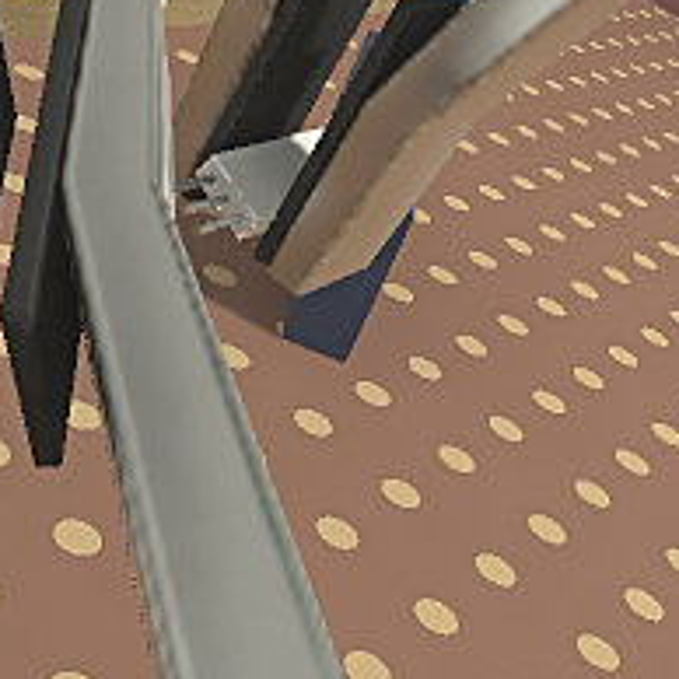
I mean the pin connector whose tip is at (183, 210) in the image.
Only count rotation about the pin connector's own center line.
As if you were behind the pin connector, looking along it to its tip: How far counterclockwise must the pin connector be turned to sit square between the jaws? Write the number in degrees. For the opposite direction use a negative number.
-16
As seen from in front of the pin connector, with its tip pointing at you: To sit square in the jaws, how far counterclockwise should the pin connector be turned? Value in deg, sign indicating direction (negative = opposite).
16
